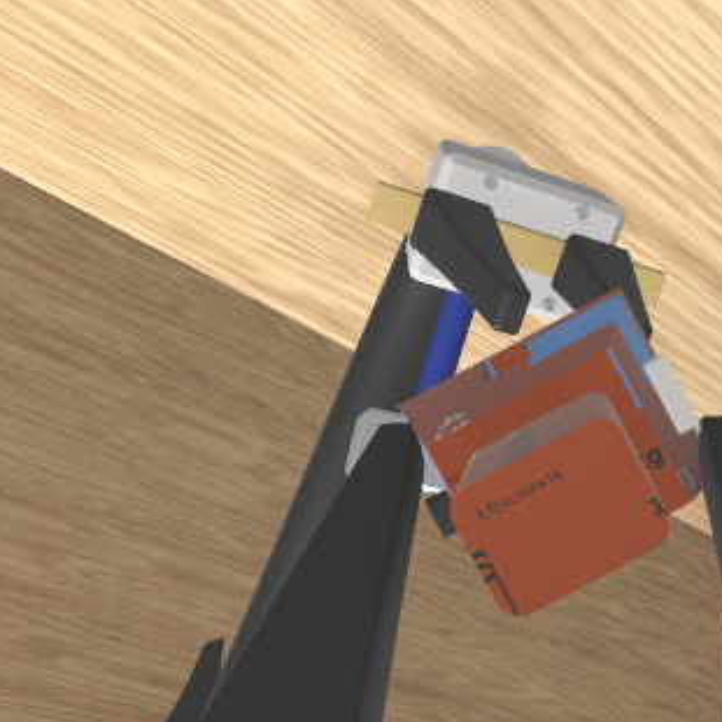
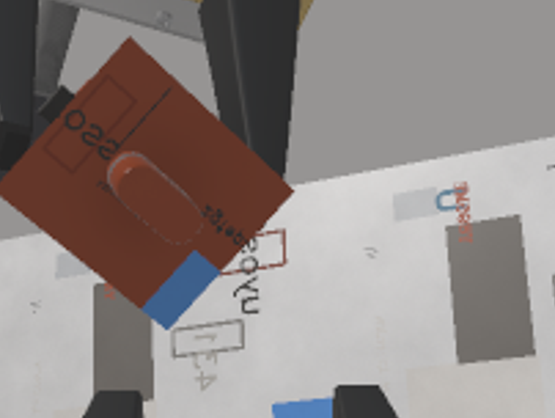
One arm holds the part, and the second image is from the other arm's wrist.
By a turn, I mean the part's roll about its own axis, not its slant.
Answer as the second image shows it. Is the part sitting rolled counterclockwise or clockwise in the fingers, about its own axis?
clockwise
